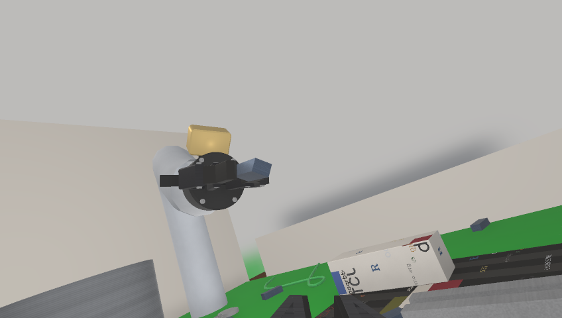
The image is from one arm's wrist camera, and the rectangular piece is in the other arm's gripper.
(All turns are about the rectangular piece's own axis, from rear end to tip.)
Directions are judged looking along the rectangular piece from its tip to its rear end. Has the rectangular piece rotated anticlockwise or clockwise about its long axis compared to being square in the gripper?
Clockwise

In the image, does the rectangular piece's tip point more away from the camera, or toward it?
Toward

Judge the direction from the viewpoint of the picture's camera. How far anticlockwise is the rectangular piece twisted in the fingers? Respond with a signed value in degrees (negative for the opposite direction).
-19

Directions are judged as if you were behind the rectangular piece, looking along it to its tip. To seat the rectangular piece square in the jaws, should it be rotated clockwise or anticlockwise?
Clockwise
